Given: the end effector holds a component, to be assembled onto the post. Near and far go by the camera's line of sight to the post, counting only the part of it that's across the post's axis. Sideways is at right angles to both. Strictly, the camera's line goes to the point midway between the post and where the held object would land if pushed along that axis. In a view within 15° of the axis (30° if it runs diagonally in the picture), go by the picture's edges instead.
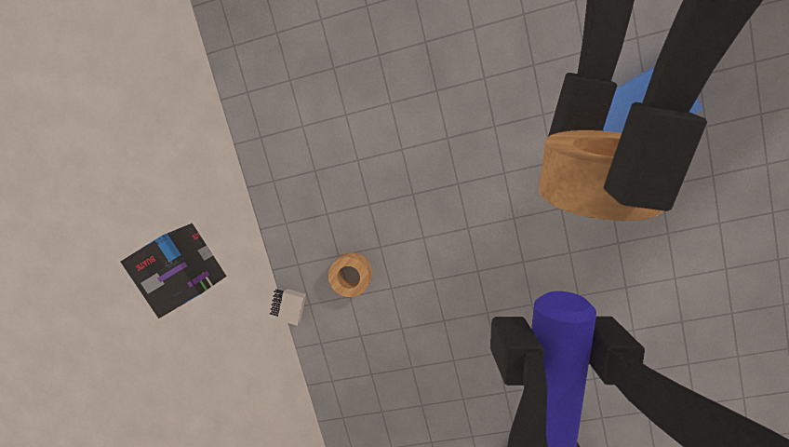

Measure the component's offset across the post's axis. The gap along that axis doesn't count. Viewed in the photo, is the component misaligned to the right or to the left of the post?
Right
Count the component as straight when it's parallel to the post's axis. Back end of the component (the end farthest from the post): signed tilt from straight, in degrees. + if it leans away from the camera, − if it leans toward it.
-6°
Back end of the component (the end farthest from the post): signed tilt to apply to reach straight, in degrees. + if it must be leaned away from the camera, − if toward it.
6°
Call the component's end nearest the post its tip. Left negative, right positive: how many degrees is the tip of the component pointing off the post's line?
-2°
